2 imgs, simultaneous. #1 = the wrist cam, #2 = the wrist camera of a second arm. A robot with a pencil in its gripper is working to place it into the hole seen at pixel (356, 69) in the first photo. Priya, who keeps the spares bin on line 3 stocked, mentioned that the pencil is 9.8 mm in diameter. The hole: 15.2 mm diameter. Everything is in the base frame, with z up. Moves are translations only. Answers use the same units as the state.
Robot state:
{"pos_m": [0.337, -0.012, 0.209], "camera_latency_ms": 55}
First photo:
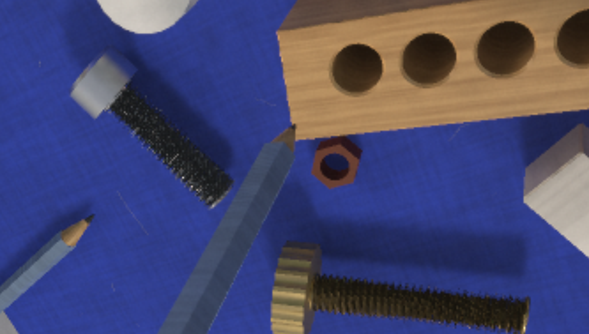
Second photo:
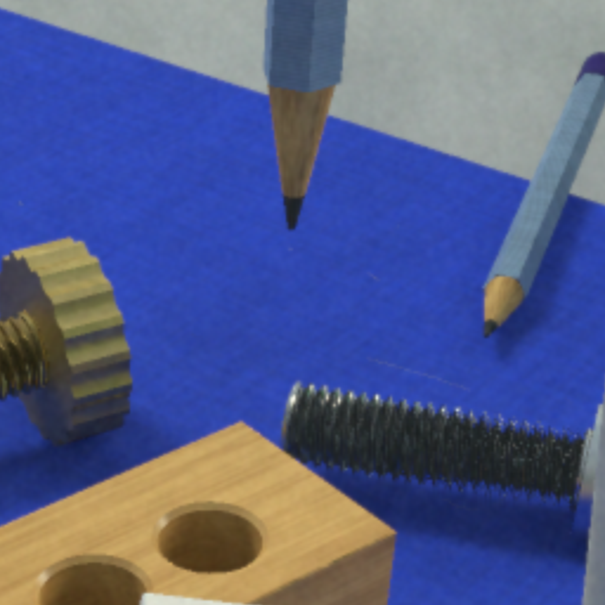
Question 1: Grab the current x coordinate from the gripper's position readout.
0.337 m

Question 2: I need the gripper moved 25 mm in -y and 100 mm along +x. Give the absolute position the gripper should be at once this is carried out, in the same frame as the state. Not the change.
[0.437, -0.037, 0.209]

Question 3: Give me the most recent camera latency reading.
55 ms
